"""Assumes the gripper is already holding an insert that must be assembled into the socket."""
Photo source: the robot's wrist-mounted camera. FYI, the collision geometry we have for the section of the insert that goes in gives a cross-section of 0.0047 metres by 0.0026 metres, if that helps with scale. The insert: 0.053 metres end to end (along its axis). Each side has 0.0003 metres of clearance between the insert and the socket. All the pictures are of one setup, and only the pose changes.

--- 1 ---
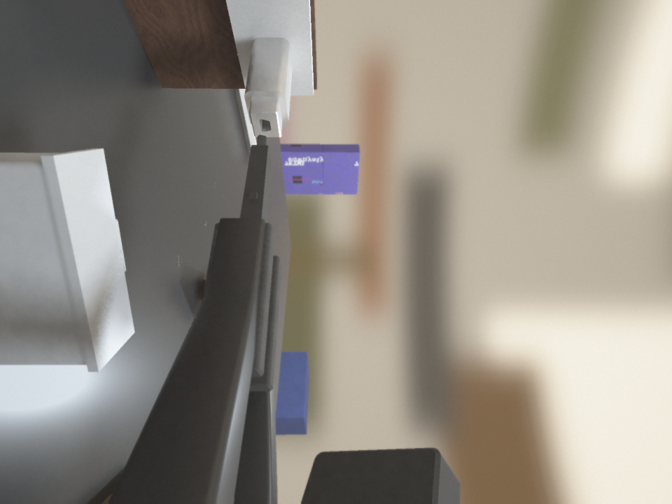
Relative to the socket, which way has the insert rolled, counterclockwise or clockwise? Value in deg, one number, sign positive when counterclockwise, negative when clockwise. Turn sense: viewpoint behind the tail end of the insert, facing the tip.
0

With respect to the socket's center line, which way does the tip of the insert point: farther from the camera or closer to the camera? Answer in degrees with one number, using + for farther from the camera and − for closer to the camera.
0
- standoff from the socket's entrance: 6 mm

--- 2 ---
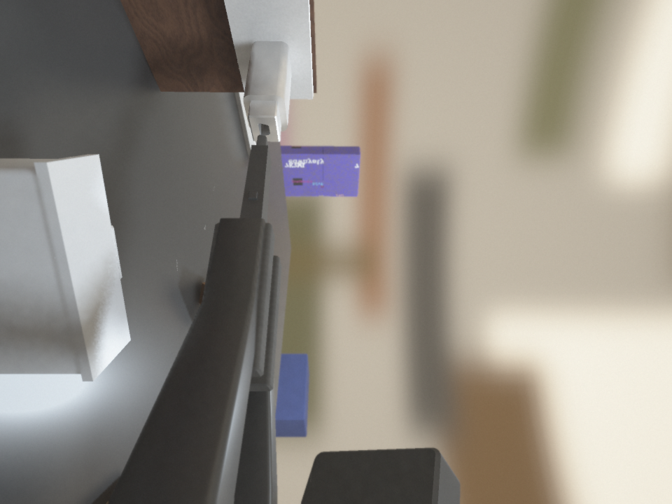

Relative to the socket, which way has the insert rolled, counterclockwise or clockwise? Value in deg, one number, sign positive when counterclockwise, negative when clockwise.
0

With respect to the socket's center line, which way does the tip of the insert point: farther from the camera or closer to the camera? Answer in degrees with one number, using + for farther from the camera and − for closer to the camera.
0
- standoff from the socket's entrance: 4 mm

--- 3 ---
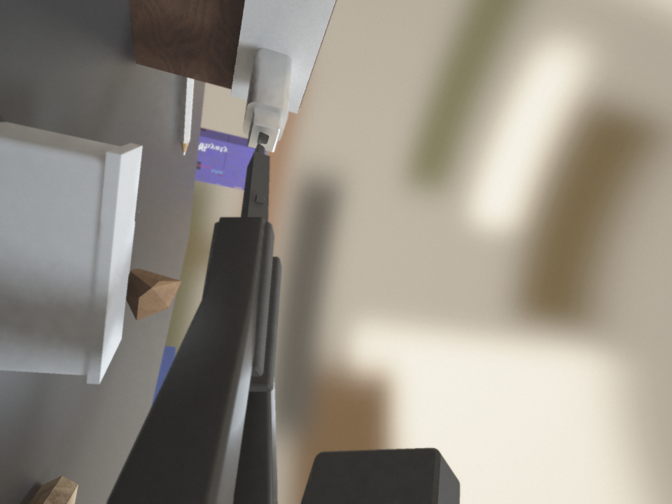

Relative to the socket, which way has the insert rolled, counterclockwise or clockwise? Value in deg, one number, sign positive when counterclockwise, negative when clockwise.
-8

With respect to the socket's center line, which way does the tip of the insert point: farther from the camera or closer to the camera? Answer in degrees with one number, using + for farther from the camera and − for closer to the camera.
5
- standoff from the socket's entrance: 2 mm

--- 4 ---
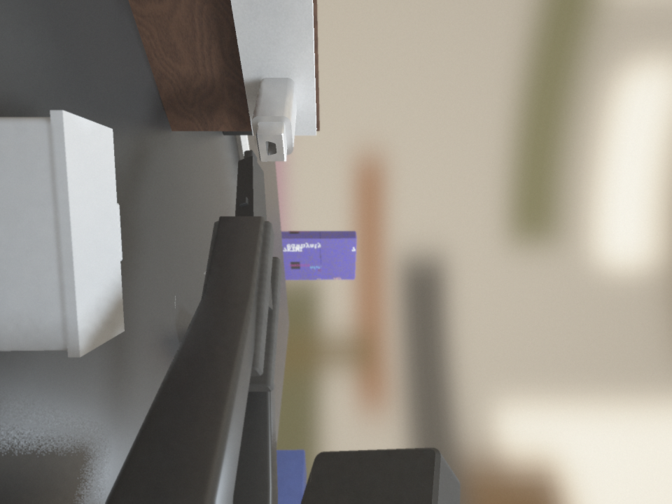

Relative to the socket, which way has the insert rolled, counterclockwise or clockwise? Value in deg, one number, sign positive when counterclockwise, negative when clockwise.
20

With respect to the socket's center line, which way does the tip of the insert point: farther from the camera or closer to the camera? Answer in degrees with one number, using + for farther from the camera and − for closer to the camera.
-3
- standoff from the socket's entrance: 3 mm

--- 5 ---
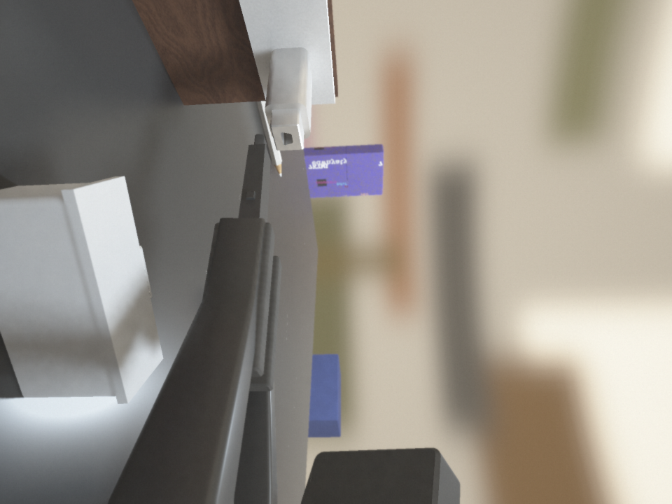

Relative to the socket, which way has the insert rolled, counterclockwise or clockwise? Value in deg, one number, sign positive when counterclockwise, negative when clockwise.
1

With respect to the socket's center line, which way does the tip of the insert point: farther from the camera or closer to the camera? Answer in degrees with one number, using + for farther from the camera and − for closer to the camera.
0
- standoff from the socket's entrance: 0 mm

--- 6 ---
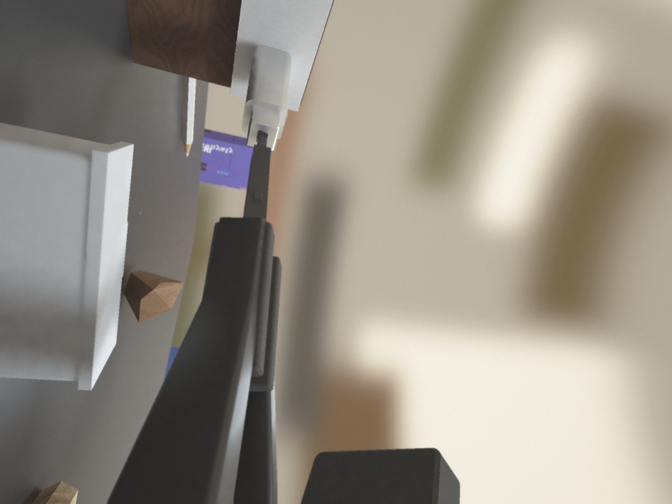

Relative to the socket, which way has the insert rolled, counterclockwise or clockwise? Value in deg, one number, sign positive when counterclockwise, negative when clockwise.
0

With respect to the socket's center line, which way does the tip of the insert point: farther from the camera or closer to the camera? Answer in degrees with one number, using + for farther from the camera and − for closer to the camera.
0
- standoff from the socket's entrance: 1 mm

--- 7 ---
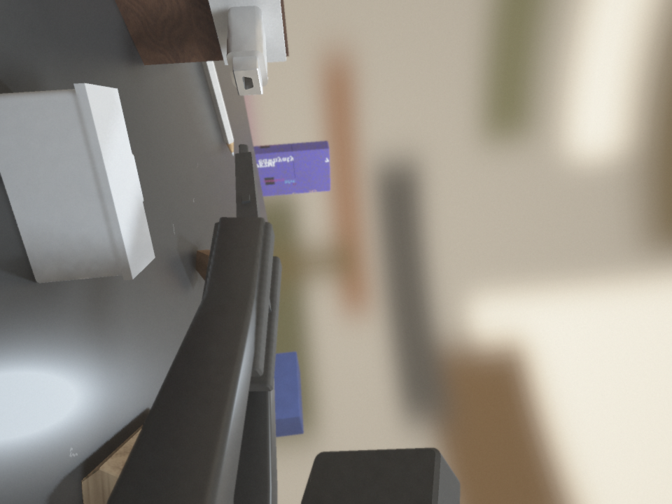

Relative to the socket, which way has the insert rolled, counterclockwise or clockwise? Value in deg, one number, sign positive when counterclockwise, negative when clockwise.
0

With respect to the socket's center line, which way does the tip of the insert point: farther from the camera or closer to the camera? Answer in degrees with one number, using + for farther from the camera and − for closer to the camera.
5
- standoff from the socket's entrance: 29 mm

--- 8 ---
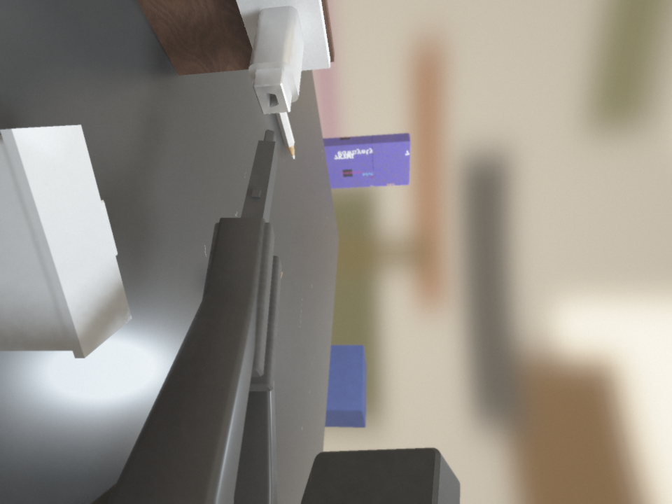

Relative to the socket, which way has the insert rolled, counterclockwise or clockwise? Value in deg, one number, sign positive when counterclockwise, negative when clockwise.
-9

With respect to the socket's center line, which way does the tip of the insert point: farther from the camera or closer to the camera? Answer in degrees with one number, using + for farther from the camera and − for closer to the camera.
-2
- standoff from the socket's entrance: 7 mm
